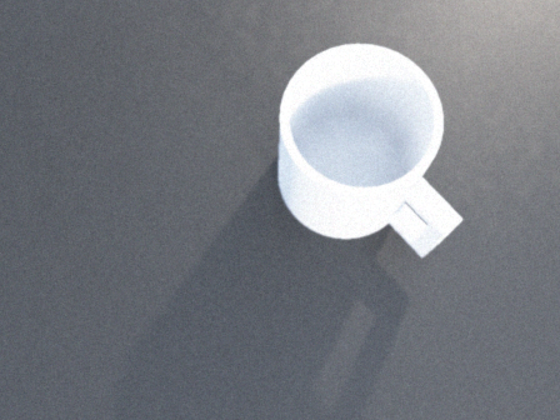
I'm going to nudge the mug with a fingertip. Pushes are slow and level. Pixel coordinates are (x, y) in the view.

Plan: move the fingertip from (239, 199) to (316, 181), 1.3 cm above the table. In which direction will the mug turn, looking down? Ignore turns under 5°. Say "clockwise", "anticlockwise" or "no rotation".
no rotation
